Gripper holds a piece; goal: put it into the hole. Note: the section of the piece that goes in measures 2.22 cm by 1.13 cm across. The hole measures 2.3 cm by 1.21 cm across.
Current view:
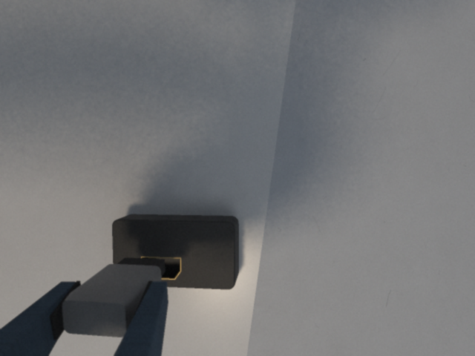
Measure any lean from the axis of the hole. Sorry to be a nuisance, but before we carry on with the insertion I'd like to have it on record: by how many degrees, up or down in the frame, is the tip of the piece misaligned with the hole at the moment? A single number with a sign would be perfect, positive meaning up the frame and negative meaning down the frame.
+3.5°

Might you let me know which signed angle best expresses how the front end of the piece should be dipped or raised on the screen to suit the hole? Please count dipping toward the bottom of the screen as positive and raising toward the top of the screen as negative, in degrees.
+3.5°

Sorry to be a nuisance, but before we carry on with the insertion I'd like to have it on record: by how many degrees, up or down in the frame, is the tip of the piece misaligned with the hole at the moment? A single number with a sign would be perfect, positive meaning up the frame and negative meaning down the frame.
+3.5°

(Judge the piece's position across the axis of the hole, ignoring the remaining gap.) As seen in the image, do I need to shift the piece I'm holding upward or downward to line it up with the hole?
downward

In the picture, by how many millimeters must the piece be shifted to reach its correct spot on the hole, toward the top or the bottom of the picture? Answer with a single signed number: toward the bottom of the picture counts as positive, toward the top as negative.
+4.7 mm

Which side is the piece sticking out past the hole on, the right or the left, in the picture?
left
